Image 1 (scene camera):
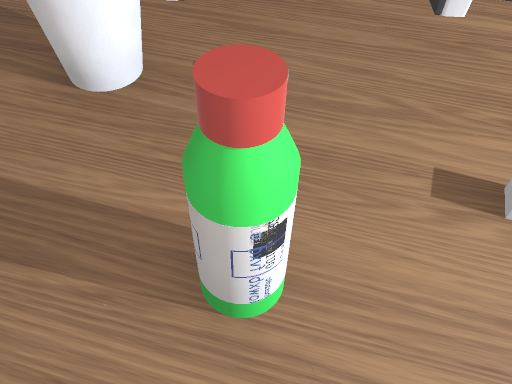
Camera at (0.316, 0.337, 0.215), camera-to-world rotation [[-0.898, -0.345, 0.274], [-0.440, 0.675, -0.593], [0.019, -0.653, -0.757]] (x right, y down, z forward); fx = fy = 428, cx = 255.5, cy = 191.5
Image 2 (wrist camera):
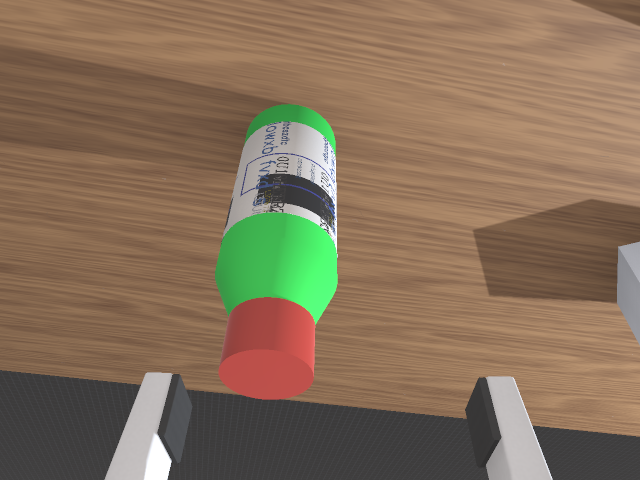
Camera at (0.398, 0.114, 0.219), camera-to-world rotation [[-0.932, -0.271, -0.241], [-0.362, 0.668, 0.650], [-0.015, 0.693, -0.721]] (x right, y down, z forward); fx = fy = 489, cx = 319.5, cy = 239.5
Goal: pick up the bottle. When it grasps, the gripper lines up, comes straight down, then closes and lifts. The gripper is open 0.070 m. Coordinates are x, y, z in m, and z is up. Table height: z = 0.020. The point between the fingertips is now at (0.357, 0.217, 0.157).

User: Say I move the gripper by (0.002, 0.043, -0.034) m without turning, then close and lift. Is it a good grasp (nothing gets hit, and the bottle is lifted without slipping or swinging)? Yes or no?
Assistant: No
